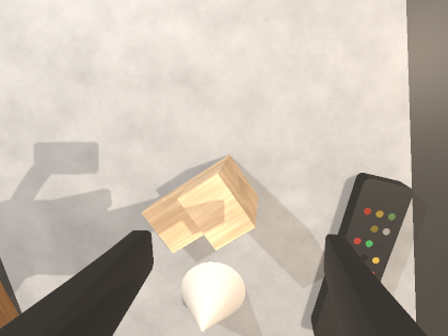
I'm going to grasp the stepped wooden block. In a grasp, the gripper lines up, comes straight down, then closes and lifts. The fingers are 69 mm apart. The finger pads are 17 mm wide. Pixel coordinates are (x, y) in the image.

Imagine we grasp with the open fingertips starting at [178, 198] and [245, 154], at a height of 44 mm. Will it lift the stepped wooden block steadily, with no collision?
Yes
